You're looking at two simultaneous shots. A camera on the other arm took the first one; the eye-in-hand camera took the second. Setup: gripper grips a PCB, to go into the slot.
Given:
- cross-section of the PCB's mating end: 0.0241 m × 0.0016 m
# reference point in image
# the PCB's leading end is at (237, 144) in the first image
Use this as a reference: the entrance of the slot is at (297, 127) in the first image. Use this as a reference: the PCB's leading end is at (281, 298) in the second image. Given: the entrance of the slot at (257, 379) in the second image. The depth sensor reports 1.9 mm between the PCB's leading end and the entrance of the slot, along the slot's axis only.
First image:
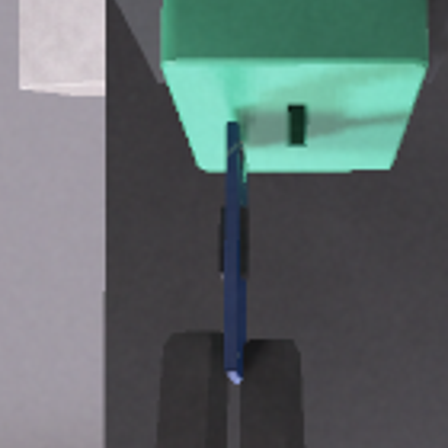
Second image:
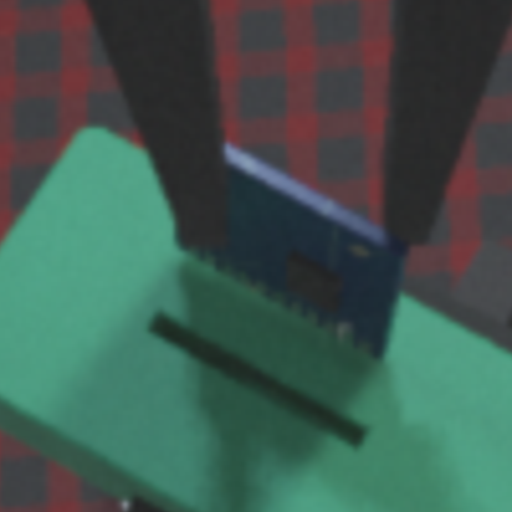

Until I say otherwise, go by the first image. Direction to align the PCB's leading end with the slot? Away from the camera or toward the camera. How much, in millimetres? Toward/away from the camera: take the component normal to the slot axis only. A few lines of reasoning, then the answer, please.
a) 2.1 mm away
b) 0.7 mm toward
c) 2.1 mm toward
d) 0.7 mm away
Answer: The first image: leading end at (237, 144), slot at (297, 127)
The second image: leading end at (281, 298), slot at (257, 379)
Let g be the gap along the axis, d the offset away from the first image's camera, and s the offset to the right in the first image
s ≈ -8.1 mm
In the first image it looks 2.3 mm out along the axis: 0.97 g + 0.23 d + 0.01 s = 2.3
In the second image it looks 3.2 mm across the axis (right is positive): -0.8 d - 0.6 s = 3.2
Solving: g = 2.0 mm, d = 2.1 mm
=> c
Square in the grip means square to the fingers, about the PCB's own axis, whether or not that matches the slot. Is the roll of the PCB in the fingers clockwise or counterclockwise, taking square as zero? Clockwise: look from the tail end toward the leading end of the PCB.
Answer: Clockwise
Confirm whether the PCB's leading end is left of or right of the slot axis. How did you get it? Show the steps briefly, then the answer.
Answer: Leading end at (237, 144), slot at (297, 127)
Gap along the axis ≈ 1.9 mm
Pushed straight in, it lands at (237, 130)
Its miss has a component of 59.4 px left
Scale that way ≈ 7.3 px/mm
Offset = 59.4 / 7.3 = 8.1 mm
=> Left
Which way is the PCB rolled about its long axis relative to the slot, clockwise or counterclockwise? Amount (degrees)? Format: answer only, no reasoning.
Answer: 1° counterclockwise
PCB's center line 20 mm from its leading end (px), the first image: (236, 289)
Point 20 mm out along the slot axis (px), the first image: (297, 274)
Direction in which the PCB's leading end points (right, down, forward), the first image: [0.00, -0.96, 0.27]
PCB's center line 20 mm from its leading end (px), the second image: (284, 230)
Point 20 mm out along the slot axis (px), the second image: (252, 316)
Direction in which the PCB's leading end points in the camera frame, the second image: [-0.04, 0.30, 0.95]
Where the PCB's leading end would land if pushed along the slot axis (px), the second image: (282, 304)
